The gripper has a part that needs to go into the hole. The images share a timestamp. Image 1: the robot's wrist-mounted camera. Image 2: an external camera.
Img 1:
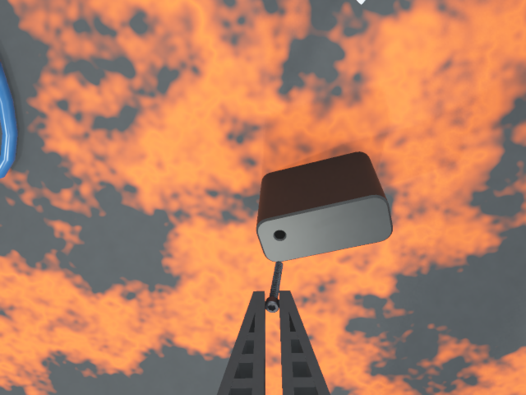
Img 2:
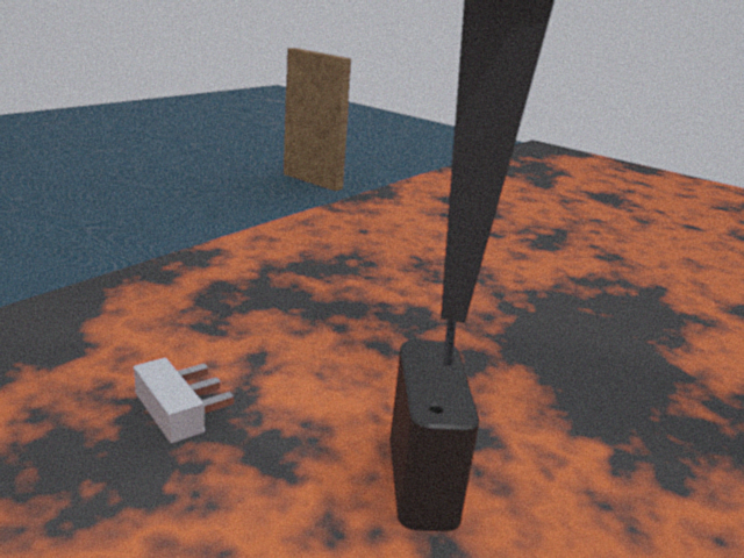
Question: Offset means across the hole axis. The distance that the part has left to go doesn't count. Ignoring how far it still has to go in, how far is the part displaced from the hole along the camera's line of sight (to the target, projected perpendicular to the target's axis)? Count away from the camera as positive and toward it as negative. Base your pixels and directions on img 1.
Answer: +1.3 mm

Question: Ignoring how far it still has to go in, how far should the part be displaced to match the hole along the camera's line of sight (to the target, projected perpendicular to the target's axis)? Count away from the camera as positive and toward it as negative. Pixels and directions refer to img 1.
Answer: -1.3 mm

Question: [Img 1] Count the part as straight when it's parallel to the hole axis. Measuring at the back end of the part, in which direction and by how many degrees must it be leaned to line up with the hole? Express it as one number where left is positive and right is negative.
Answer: -5°

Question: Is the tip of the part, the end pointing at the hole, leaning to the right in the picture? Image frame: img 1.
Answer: Yes

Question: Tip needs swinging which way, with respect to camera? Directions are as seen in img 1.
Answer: Toward the camera.
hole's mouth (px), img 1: [279, 235]
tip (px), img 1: [279, 264]
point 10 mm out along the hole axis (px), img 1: [279, 250]
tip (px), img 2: [447, 364]
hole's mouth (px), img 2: [436, 408]
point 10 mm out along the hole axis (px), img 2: [440, 381]
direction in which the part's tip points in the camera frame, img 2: [-0.02, 0.87, 0.49]
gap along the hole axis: 16.6 mm
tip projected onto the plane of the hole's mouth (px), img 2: [440, 409]
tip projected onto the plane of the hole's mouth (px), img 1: [279, 238]

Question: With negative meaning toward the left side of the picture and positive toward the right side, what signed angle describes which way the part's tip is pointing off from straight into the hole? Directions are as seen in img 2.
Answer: +3°

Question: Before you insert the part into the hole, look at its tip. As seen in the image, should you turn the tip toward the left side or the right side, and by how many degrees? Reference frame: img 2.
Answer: The left side, 3 degrees

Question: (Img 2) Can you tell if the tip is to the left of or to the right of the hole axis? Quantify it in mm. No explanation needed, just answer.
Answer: 1.3 mm right
